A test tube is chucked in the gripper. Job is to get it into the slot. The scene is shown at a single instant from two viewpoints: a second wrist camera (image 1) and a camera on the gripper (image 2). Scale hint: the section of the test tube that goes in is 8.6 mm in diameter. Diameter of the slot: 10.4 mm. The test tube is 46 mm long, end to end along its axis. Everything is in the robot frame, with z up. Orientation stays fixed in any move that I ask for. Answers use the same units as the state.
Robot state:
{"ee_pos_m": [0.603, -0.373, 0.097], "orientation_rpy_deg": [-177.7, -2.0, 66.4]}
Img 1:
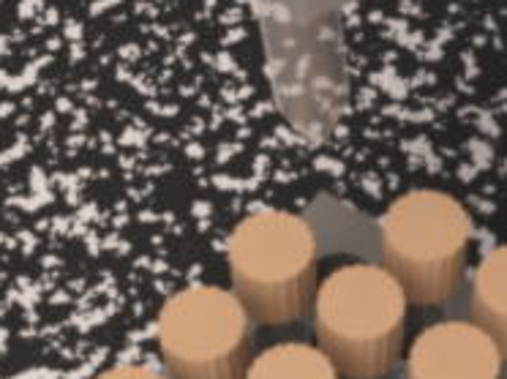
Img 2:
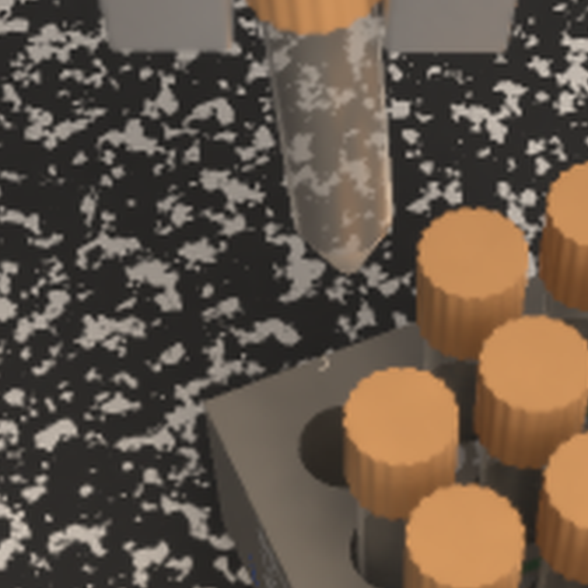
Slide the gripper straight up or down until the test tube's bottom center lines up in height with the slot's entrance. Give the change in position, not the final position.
[0.000, 0.000, -0.036]
